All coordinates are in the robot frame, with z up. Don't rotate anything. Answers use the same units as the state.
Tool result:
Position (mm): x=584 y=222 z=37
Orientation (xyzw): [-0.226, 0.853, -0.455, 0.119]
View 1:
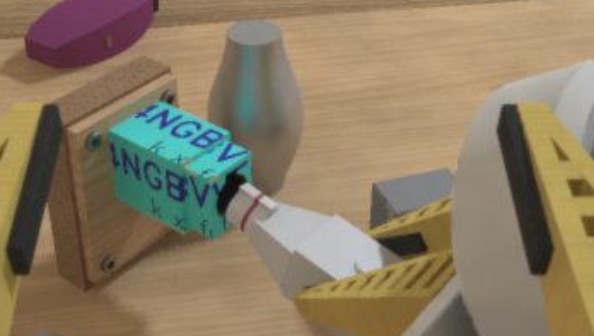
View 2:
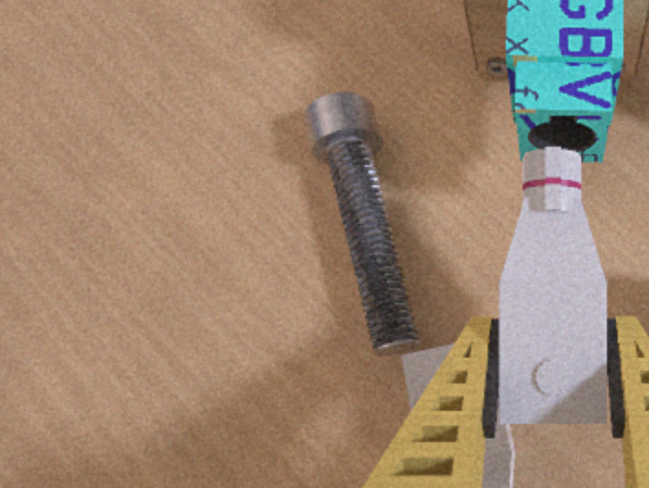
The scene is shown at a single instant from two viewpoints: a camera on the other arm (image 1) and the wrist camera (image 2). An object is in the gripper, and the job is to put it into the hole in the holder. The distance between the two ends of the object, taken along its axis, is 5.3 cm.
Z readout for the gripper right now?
37

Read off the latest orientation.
[-0.226, 0.853, -0.455, 0.119]
